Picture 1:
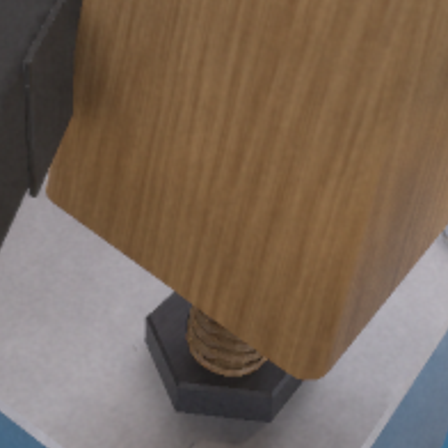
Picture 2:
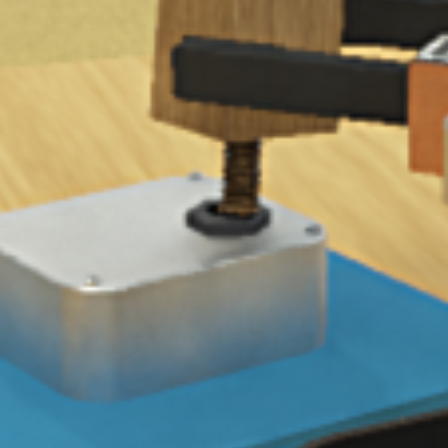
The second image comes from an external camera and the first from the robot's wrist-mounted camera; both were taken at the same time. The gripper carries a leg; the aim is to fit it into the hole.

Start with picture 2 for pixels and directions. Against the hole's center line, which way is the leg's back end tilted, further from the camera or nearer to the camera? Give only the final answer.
further
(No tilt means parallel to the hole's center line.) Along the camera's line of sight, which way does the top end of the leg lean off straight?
Away from the camera
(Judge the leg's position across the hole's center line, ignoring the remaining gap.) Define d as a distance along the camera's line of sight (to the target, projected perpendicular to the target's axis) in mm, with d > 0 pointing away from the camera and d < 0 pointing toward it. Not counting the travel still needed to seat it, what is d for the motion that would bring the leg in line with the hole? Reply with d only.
1.8
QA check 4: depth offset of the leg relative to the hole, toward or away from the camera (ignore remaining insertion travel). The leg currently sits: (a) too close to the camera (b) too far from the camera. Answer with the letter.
a
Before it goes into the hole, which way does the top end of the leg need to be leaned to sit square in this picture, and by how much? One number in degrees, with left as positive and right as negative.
3°
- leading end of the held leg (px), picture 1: (227, 341)
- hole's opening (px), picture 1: (234, 324)
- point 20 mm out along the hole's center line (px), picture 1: (247, 182)
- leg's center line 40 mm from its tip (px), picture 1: (301, 38)
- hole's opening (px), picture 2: (228, 209)
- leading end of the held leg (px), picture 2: (239, 209)
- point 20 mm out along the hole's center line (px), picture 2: (227, 129)
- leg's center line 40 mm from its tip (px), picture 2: (247, 42)
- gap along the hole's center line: 0.7 mm
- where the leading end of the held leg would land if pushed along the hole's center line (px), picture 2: (239, 211)
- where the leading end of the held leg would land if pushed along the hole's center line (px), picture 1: (227, 345)
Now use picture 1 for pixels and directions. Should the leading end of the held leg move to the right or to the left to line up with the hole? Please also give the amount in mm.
right, 0.6 mm
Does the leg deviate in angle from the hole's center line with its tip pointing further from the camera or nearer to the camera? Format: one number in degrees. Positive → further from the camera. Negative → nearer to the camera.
0
